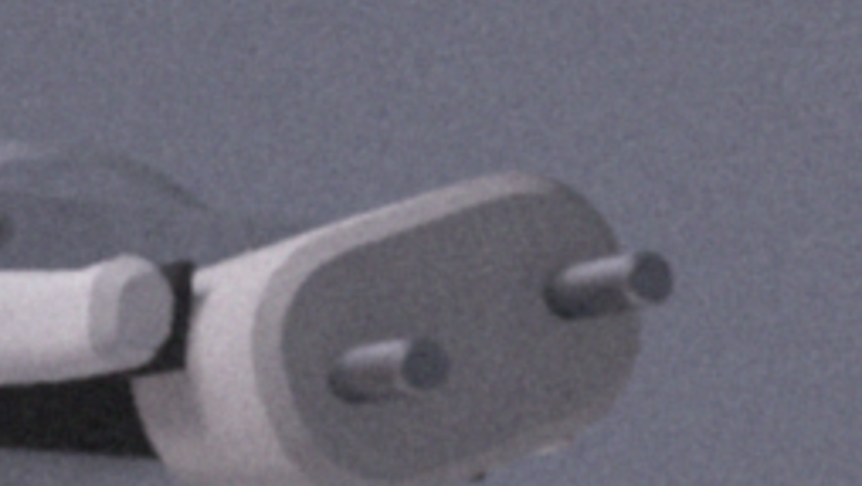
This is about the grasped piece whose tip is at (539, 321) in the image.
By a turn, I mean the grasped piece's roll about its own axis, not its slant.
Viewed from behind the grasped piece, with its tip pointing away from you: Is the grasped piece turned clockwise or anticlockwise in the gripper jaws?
Clockwise

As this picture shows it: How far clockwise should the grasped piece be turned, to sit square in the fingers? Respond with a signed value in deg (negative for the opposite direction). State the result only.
+25

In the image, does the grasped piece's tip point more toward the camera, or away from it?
Toward
